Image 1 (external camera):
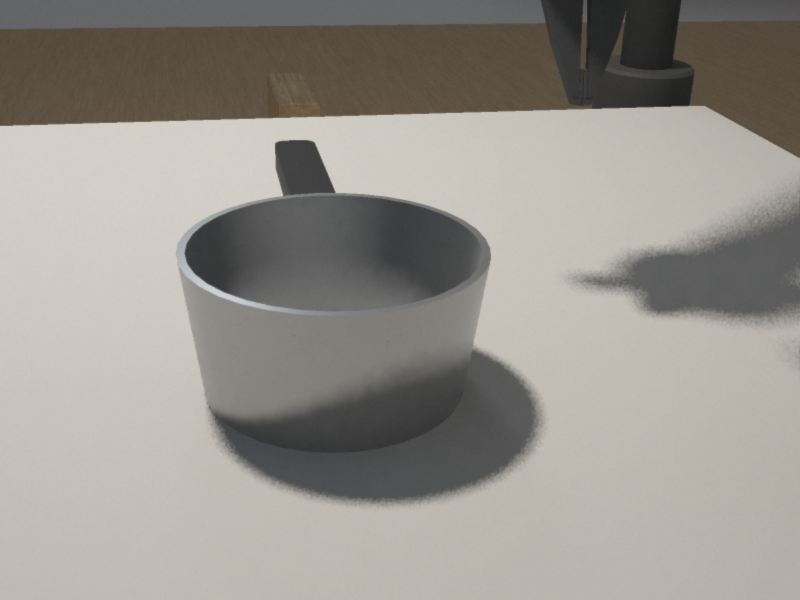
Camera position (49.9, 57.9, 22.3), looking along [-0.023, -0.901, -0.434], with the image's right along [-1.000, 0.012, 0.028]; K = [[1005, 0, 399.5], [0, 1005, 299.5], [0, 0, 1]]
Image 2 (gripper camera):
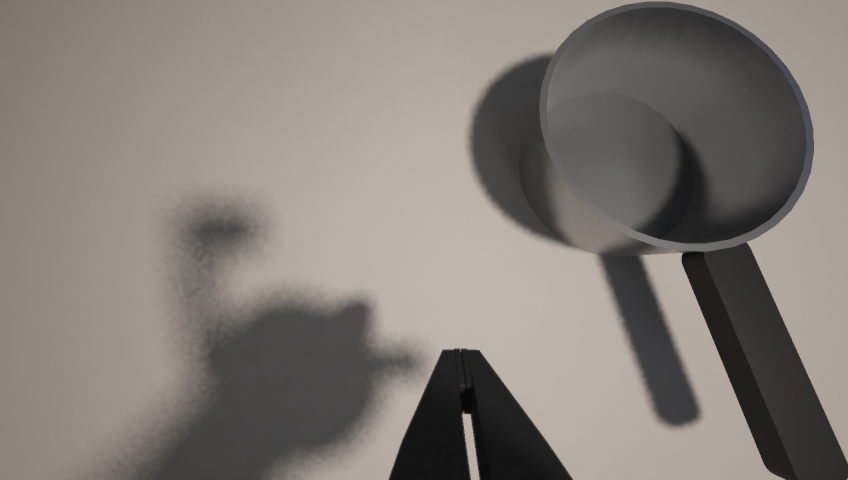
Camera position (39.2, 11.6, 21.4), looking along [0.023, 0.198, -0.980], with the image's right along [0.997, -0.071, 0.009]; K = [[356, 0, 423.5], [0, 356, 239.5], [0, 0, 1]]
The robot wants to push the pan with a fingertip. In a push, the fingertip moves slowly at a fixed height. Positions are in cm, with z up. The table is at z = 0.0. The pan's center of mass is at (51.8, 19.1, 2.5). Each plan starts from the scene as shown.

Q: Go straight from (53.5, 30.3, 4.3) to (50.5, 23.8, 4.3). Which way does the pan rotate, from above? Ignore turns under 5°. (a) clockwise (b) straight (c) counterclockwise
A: c

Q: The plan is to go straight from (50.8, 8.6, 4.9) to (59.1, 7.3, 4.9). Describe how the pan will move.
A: It slides, and turns counterclockwise by about 25° (seen from above).
